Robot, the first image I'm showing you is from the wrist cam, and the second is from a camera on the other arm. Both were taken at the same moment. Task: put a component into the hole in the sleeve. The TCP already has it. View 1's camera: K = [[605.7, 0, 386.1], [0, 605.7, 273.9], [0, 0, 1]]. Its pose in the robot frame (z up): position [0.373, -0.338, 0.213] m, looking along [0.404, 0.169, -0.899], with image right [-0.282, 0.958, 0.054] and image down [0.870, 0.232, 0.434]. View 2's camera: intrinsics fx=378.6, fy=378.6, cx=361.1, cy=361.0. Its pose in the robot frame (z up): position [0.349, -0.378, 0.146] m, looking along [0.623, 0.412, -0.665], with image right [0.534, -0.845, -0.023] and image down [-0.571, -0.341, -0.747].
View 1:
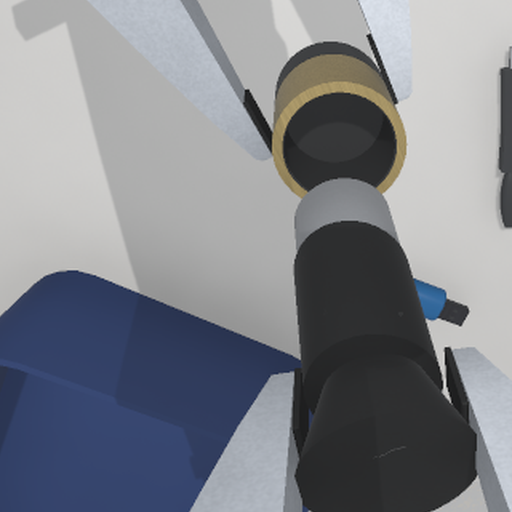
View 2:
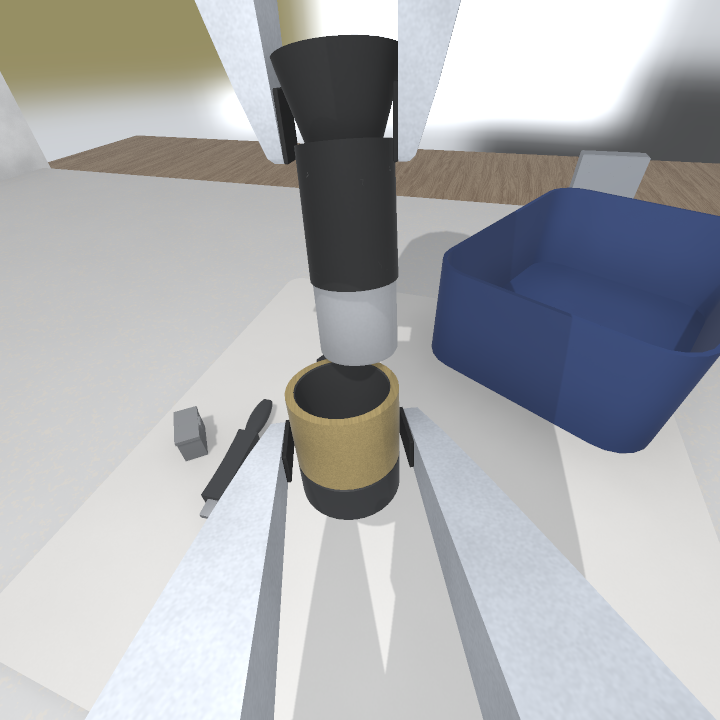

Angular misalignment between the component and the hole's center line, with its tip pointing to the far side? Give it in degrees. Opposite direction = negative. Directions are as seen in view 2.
-5
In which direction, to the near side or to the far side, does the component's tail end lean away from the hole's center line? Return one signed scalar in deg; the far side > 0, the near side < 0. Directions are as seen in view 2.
+5
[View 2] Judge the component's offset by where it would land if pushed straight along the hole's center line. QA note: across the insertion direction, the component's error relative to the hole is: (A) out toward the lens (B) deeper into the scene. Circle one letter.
B
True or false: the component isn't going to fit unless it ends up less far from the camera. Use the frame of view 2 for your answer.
True
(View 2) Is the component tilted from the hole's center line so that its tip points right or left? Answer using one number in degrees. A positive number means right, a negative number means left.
0
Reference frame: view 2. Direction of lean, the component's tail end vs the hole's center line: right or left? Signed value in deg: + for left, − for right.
0
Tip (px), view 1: (342, 218)
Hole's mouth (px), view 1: (340, 149)
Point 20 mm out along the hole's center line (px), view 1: (346, 185)
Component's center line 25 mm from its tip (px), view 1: (354, 280)
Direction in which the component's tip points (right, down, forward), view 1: [-0.16, -0.62, 0.77]
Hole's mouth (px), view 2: (341, 386)
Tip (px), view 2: (359, 348)
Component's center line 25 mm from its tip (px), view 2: (353, 270)
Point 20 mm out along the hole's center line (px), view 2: (335, 323)
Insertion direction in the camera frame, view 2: [0.06, 0.84, 0.54]
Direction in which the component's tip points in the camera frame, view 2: [0.06, 0.89, 0.46]
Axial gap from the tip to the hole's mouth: 2.3 mm
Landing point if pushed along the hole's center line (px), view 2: (359, 354)
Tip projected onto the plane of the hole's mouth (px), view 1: (341, 213)
